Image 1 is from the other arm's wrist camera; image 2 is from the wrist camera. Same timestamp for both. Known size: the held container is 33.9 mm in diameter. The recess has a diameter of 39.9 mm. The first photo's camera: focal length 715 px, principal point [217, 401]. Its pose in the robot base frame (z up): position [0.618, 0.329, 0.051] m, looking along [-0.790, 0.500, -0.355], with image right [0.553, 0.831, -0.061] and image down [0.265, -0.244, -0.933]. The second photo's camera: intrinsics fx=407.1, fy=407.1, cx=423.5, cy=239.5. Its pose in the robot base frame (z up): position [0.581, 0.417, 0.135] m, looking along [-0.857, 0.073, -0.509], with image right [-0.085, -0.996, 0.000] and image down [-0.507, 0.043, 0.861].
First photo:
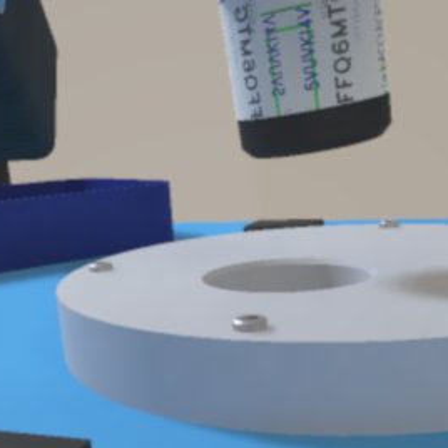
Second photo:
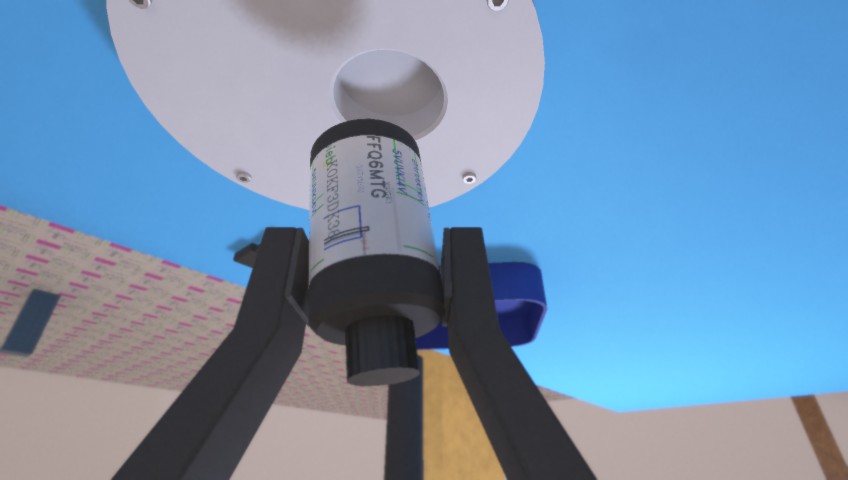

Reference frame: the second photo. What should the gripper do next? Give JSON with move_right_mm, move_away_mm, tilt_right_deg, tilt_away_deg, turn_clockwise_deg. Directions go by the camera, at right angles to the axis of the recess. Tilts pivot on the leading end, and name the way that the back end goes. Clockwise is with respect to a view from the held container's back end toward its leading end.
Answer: {"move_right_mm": 6.3, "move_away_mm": 3.1, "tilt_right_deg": -8, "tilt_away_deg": 1, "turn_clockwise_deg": 0}
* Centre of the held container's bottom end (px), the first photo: [316, 144]
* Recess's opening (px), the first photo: [288, 273]
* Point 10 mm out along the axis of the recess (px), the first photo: [287, 231]
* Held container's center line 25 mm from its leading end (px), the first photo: [302, 22]
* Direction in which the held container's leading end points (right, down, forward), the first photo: [0.18, 0.90, 0.41]
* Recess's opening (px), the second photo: [389, 102]
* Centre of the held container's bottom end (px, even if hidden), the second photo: [365, 155]
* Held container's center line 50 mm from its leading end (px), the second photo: [377, 302]
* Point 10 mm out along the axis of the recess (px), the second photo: [387, 122]
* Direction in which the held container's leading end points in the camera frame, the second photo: [-0.13, -0.85, 0.50]
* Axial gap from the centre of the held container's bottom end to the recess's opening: 29.2 mm
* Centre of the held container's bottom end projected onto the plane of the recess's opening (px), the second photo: [371, 93]
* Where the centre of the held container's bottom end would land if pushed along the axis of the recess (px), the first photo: [317, 272]
